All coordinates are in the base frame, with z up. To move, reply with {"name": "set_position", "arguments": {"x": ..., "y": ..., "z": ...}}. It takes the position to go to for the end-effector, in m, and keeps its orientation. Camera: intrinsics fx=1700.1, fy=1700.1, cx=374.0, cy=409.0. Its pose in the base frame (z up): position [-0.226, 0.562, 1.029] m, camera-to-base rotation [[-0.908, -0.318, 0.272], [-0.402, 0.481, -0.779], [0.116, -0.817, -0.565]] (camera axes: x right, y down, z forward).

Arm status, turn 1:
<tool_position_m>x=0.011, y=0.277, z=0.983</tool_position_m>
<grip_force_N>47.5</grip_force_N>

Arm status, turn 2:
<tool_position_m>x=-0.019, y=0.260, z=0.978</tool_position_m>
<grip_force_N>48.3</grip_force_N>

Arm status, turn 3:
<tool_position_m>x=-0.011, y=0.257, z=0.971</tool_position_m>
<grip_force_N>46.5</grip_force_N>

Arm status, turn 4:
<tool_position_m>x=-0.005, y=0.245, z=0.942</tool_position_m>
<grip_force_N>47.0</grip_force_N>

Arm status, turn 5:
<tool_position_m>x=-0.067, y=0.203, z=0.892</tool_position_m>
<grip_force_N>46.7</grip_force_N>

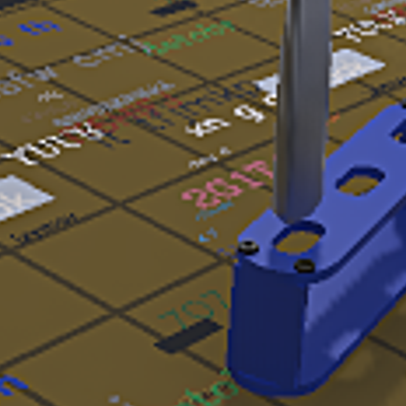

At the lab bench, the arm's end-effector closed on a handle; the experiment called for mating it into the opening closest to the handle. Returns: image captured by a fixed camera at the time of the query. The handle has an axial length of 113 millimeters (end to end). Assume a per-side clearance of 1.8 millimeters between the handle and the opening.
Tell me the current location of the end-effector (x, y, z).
x=-0.067, y=0.203, z=0.892

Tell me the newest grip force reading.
46.7 N
